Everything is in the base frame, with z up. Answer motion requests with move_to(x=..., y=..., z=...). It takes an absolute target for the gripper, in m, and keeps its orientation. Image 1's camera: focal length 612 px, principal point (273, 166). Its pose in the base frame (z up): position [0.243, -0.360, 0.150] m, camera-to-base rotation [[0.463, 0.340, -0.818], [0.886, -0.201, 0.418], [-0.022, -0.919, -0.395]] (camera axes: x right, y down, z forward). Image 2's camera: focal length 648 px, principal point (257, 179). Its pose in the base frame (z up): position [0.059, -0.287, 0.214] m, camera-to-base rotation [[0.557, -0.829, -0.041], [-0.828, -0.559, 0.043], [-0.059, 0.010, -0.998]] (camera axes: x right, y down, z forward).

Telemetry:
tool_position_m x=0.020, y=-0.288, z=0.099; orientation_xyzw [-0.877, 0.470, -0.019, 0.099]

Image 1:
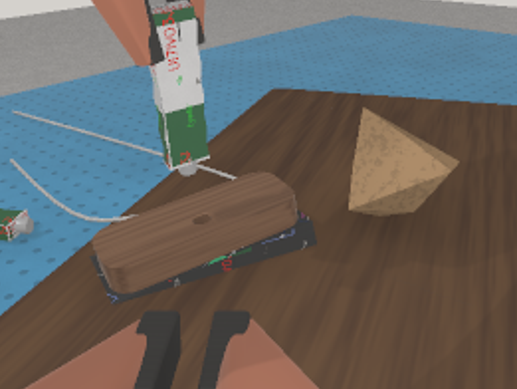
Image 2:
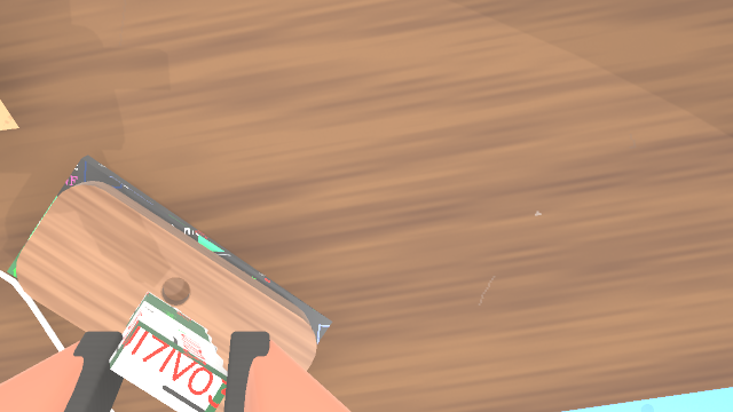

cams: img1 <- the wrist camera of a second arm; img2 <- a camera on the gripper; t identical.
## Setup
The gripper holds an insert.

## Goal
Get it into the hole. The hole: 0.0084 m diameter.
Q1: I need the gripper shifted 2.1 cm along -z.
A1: move_to(x=0.020, y=-0.288, z=0.078)

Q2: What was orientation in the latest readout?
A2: [-0.877, 0.470, -0.019, 0.099]
